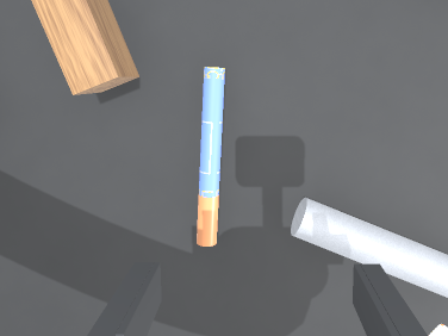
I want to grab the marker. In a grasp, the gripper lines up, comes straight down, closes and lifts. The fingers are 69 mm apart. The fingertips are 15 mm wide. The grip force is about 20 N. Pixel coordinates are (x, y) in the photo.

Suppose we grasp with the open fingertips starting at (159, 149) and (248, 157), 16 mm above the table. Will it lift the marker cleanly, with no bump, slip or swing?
No
